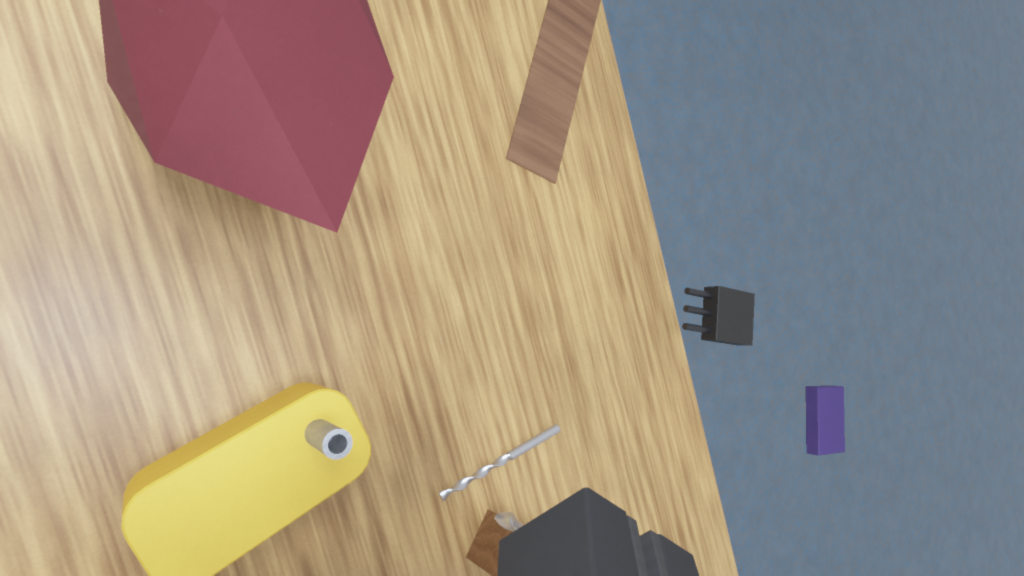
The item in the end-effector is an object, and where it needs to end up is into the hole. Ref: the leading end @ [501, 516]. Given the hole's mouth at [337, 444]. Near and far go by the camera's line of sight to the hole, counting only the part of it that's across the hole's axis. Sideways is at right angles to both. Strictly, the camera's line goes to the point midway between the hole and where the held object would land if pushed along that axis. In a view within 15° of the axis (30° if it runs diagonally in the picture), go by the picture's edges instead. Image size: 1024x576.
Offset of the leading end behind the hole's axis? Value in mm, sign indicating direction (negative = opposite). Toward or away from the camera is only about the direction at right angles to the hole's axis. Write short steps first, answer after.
Leading end at [501, 516], hole at [337, 444]
Gap along the axis ≈ 41.5 mm
Pushed straight in, it lands at [420, 473]
Its miss has a component of 86.2 px away from the viewer
Scale that way ≈ 3.66 px/mm
Offset = 86.2 / 3.66 = 23.6 mm
Answer: 23.6
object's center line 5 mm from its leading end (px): [514, 523]
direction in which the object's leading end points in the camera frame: [-0.51, 0.04, 0.86]
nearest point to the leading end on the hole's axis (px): [401, 481]
